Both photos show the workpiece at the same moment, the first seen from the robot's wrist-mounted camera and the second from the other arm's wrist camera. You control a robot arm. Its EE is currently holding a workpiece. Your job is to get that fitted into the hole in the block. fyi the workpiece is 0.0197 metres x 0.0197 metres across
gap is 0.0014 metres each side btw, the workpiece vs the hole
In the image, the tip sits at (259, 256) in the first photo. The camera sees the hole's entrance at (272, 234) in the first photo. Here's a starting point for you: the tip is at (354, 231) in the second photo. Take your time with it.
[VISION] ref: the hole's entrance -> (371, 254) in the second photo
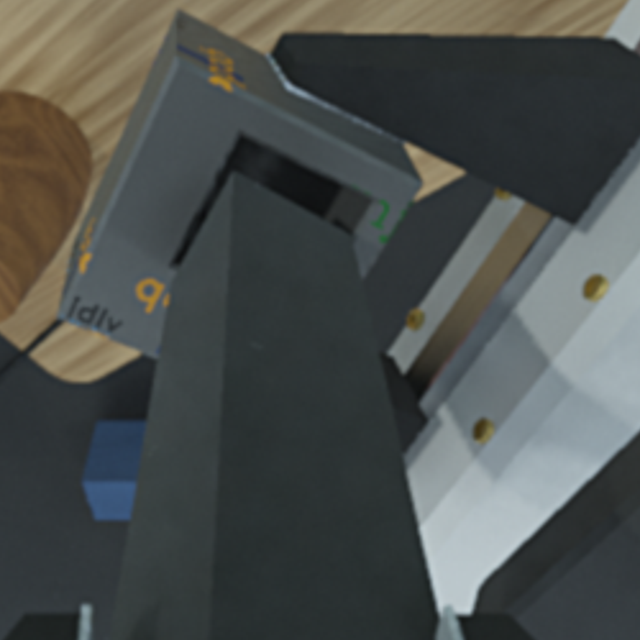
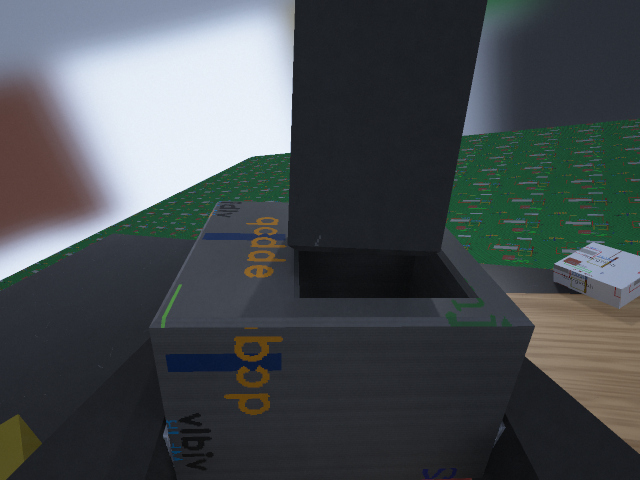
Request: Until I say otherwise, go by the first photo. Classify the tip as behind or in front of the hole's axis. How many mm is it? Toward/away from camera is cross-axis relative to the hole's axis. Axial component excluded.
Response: Behind, 2 mm
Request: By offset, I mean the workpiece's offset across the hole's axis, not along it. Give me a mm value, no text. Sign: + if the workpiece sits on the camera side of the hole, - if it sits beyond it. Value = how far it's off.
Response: -2
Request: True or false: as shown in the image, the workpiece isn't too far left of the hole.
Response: False
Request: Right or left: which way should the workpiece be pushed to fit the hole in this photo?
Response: It should be pushed to the right.
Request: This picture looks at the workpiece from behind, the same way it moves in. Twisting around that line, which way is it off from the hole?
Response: Clockwise.
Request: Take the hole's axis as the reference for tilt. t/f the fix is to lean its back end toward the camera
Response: false
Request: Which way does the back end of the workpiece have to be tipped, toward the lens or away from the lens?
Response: Away from the lens
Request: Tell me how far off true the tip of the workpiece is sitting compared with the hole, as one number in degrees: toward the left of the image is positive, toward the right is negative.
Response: -3°
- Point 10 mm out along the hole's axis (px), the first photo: (277, 263)
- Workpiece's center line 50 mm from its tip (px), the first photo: (263, 437)
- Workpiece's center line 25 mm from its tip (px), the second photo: (372, 50)
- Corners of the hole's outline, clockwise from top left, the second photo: (298, 225), (420, 226), (471, 294), (299, 294)
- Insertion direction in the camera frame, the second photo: [-0.04, 0.90, 0.43]
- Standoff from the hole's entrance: 3 mm
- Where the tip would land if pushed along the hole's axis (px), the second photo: (352, 251)
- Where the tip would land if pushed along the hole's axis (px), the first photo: (258, 246)
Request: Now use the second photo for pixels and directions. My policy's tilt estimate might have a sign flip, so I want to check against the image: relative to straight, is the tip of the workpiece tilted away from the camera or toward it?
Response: The tip is tilted toward the camera.
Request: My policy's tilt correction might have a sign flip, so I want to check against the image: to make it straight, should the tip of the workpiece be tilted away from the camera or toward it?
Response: The tip should be tilted away from the camera.
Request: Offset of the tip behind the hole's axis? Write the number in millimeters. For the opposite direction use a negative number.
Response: 0
